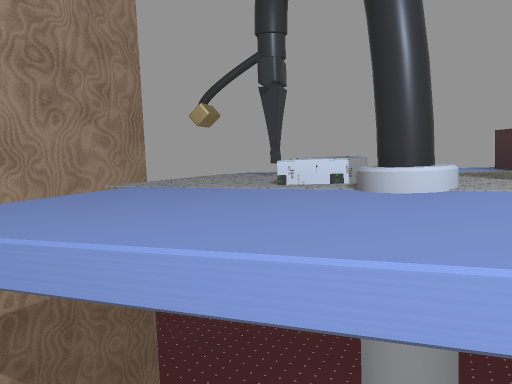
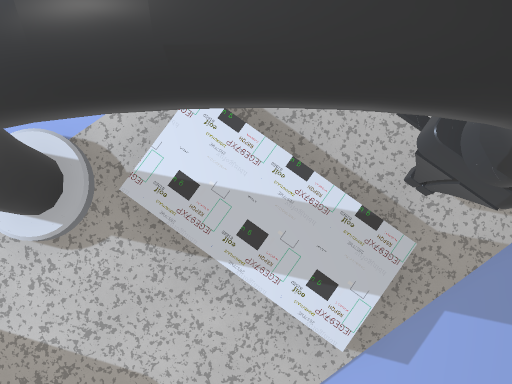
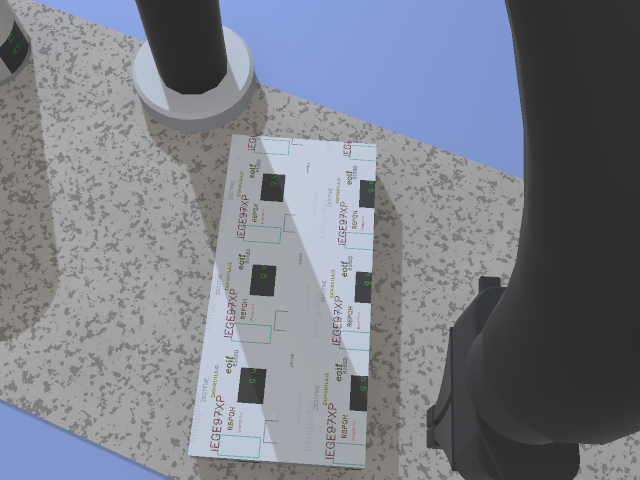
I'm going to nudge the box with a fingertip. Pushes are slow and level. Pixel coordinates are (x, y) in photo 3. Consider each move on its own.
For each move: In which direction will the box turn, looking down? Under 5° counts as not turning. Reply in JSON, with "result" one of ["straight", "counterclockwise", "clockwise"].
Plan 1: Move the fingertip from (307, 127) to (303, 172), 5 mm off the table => {"result": "straight"}
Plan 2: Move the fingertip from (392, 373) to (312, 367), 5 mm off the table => {"result": "clockwise"}
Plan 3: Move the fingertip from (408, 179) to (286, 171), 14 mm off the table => {"result": "counterclockwise"}
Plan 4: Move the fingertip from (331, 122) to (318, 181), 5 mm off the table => {"result": "straight"}
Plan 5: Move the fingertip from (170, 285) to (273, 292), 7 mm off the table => {"result": "straight"}
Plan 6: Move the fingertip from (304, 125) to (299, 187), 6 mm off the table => {"result": "straight"}
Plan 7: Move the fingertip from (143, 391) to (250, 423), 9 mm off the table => {"result": "counterclockwise"}
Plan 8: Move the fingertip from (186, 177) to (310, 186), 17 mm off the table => {"result": "clockwise"}
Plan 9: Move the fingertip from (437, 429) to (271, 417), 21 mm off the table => {"result": "clockwise"}
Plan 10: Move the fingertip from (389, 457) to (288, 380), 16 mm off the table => {"result": "clockwise"}
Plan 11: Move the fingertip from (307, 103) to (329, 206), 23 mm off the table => {"result": "clockwise"}
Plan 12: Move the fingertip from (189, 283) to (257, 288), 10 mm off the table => {"result": "straight"}
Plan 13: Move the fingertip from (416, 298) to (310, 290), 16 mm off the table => {"result": "straight"}
